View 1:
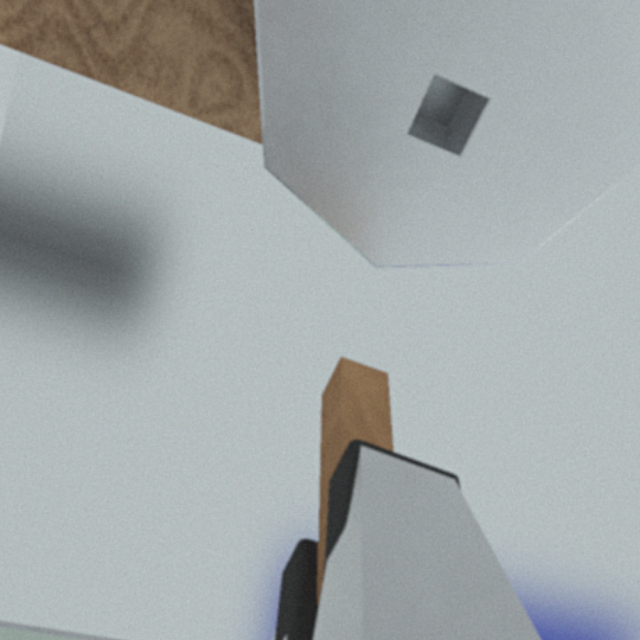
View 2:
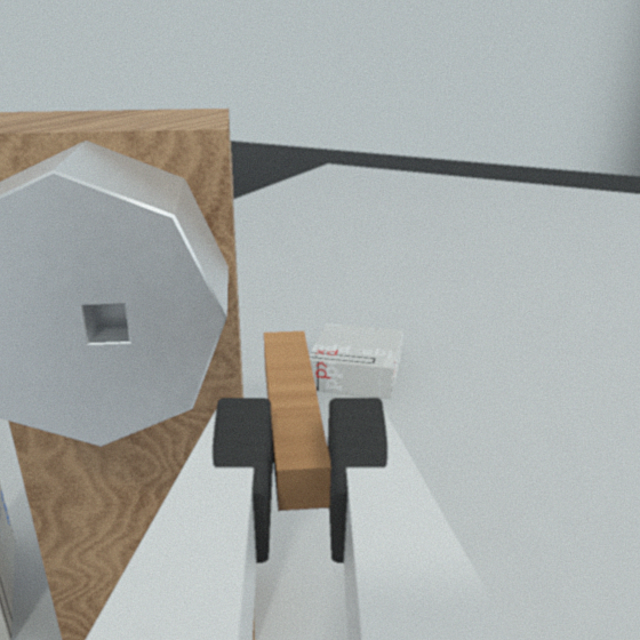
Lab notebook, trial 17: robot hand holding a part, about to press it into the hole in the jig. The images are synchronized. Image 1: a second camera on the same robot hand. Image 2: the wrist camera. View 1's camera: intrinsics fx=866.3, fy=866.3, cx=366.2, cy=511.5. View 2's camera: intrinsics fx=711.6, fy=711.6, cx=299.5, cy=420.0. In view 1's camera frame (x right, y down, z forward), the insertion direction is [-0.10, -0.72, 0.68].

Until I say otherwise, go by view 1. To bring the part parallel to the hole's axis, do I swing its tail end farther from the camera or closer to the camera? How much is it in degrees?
Farther, 3 degrees

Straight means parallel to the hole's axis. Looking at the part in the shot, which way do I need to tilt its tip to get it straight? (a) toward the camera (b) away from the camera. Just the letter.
a

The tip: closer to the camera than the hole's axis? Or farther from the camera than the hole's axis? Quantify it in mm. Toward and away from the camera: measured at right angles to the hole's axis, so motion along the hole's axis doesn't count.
Farther, 30.4 mm

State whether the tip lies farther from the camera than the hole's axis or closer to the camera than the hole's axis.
Farther

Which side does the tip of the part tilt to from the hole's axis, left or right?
Right

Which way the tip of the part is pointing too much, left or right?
It points too much to the right.

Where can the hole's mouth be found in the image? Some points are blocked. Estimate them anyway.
(447, 117)

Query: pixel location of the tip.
(354, 384)

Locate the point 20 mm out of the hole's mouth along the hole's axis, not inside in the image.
(473, 179)

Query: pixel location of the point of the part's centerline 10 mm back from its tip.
(355, 422)

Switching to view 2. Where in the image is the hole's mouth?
(106, 324)

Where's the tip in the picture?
(284, 349)

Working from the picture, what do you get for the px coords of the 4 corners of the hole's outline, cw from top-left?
(82, 305), (124, 303), (129, 342), (88, 343)

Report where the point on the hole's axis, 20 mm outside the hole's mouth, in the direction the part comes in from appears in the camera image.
(90, 362)

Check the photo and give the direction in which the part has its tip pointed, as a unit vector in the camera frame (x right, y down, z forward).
[-0.09, -0.57, 0.82]

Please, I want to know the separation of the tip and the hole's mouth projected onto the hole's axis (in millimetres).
16.9 mm

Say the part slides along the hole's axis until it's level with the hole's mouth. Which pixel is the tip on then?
(279, 318)

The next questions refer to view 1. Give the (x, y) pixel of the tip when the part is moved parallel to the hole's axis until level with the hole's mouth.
(345, 324)
